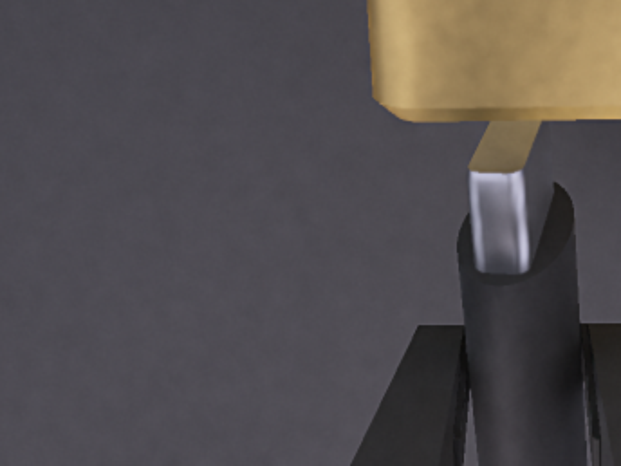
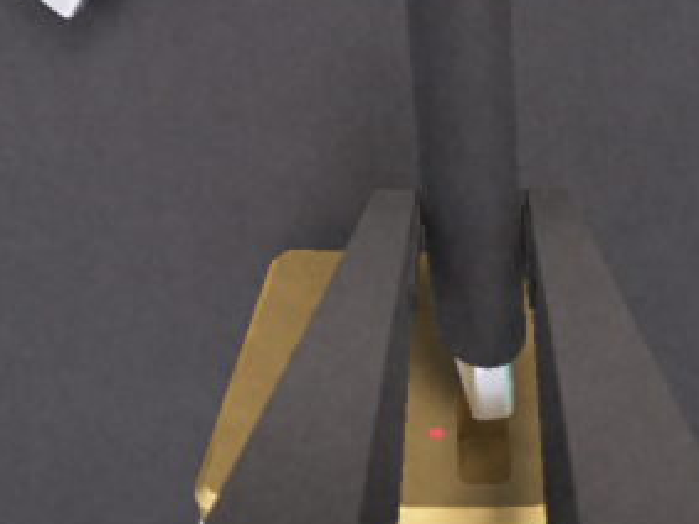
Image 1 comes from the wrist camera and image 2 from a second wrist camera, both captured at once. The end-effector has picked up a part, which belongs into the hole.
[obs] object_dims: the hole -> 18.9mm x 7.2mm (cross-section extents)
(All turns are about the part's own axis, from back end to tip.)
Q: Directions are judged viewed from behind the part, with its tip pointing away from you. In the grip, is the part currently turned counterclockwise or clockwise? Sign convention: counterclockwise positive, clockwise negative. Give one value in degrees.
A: 11
